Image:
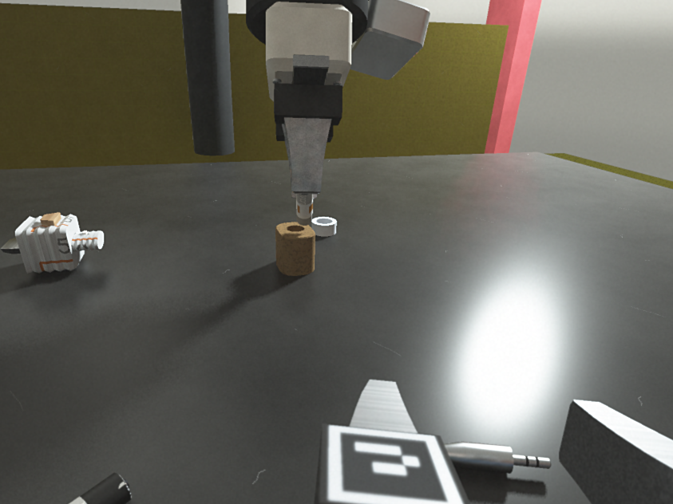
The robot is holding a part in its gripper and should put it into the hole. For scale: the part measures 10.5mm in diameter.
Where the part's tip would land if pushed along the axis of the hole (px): (304, 229)
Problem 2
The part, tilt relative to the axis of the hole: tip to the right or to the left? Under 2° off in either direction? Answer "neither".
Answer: neither
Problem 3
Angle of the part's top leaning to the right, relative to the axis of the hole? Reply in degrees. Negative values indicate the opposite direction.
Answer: 0
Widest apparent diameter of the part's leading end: 15 px
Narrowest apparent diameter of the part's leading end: 12 px
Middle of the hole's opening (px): (295, 228)
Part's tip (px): (304, 219)
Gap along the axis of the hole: 7.0 mm
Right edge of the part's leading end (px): (311, 219)
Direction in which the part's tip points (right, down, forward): [-0.03, 0.48, 0.88]
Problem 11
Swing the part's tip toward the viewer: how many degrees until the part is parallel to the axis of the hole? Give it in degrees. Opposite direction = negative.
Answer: +35
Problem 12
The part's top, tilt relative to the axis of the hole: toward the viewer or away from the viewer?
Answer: Toward
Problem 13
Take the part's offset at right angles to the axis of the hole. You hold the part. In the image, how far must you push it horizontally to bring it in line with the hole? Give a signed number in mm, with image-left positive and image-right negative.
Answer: +6.1 mm
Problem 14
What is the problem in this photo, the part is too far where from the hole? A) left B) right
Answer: B
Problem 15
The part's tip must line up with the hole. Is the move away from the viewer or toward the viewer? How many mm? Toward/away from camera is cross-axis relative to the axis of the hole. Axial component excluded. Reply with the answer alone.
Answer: Away, 1.6 mm
